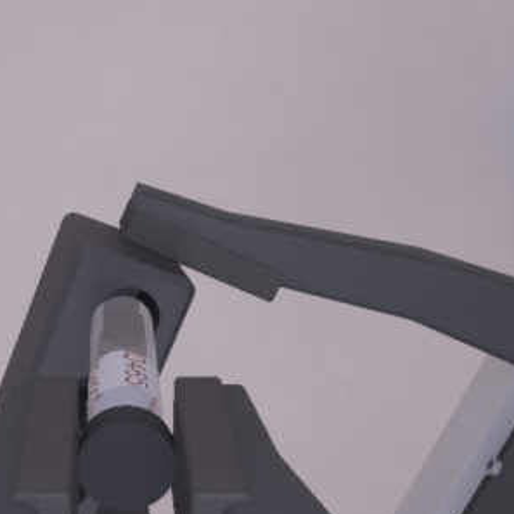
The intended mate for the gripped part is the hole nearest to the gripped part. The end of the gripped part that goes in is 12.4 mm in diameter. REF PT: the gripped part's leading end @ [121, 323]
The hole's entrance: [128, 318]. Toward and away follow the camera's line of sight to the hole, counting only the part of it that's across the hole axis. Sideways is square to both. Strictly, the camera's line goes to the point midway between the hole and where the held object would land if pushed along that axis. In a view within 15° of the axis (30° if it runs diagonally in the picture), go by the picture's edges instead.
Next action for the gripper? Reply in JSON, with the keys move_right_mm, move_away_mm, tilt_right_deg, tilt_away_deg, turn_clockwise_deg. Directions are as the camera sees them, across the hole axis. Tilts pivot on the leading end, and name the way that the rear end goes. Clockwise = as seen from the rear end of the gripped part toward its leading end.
{"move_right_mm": 1.7, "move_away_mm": 0.9, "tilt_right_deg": 7, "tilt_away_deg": 0, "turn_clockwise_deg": 0}
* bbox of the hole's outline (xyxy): [97, 287, 159, 348]
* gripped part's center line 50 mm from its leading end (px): [125, 431]
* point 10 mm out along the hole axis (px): [135, 333]
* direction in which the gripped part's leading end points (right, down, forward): [0.02, -0.41, 0.91]
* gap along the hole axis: 4.0 mm
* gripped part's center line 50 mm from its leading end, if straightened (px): [162, 418]
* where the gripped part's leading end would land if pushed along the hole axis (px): [119, 317]
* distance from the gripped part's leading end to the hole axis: 1.9 mm
